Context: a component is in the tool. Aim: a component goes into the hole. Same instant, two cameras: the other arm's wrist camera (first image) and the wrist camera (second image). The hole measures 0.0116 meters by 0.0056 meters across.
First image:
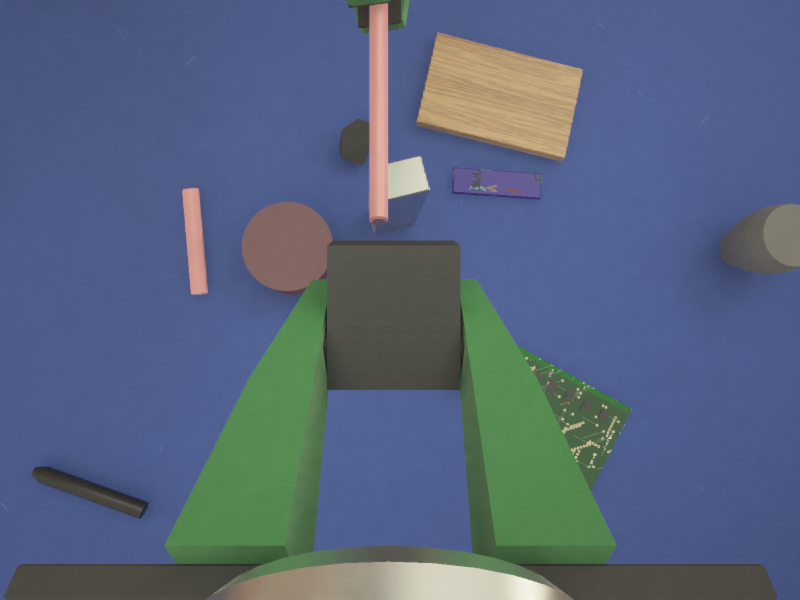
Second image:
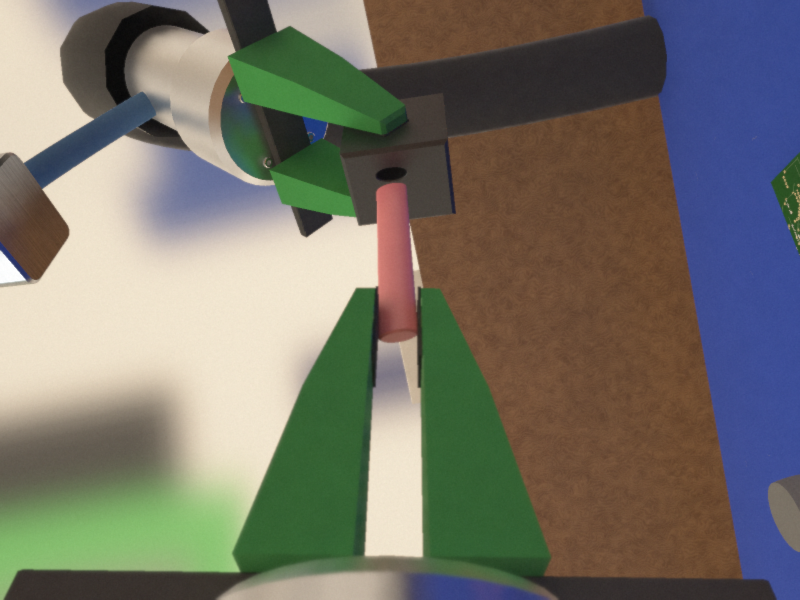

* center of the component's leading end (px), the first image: (378,222)
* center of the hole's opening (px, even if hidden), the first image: (372,247)
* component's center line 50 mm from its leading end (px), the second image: (395,280)
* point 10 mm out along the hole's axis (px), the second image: (391,189)
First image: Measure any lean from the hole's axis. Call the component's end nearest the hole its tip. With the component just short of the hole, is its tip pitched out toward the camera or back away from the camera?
Out toward the camera
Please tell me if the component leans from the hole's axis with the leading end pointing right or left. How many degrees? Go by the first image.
0°
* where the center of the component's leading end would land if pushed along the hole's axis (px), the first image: (378,246)
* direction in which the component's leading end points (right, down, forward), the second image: [-0.04, -0.70, 0.71]
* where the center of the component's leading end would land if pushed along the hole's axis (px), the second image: (391,178)
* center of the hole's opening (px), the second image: (391,174)
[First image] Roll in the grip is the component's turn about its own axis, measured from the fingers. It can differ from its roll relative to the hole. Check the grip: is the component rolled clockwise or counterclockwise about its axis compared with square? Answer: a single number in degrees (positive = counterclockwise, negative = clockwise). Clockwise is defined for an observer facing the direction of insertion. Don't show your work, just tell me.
13
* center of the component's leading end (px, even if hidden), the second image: (391,188)
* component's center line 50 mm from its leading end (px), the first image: (378,50)
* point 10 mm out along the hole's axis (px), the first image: (372,211)
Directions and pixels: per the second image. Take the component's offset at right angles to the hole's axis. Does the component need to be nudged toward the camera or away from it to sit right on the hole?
Toward it
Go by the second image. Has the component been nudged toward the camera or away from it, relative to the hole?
Away from it
